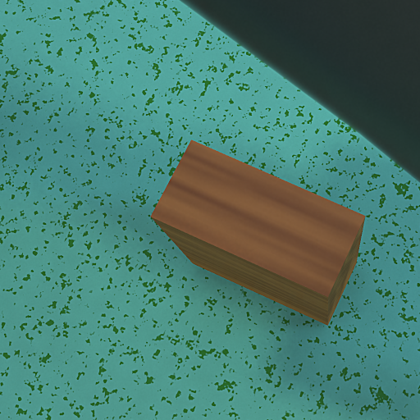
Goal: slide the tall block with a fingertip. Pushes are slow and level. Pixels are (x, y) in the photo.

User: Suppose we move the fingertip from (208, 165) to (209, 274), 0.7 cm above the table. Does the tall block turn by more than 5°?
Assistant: Yes

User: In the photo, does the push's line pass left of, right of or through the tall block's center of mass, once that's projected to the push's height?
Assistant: Left of it

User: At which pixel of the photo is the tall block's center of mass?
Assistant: (267, 243)

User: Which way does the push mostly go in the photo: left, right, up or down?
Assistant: down
